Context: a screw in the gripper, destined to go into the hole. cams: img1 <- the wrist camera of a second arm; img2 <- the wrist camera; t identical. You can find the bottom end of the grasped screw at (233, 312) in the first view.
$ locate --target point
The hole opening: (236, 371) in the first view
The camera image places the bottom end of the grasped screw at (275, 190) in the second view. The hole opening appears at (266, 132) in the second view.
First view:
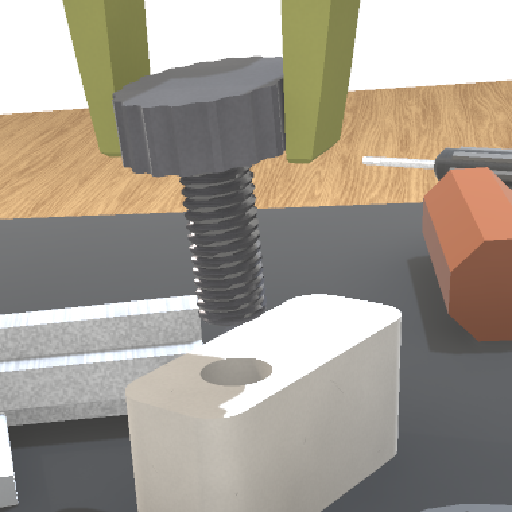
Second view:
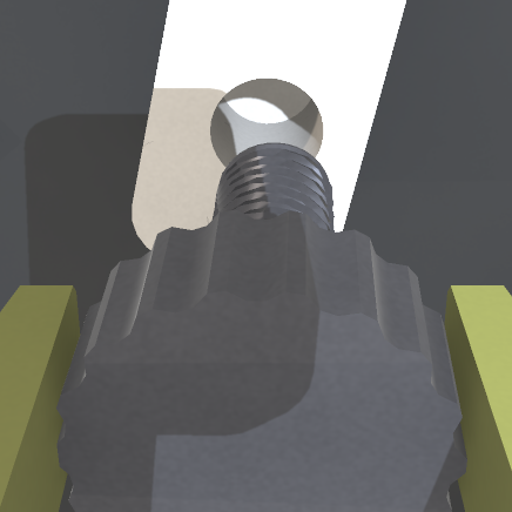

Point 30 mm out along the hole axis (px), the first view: (230, 247)
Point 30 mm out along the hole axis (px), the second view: (265, 219)
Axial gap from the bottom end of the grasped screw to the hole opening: 15.8 mm
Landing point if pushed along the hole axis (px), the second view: (275, 147)
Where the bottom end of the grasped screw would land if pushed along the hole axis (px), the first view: (236, 376)

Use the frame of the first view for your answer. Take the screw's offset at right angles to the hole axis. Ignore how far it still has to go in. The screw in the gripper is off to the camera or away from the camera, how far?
To the camera, 2.9 mm.

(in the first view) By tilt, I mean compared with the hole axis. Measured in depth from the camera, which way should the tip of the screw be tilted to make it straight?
Toward the camera

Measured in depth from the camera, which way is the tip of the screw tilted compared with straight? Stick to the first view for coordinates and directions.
Away from the camera

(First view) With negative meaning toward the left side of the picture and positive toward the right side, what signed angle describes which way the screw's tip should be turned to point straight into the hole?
-3.8°

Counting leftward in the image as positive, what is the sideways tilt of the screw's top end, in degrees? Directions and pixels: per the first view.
3.8°
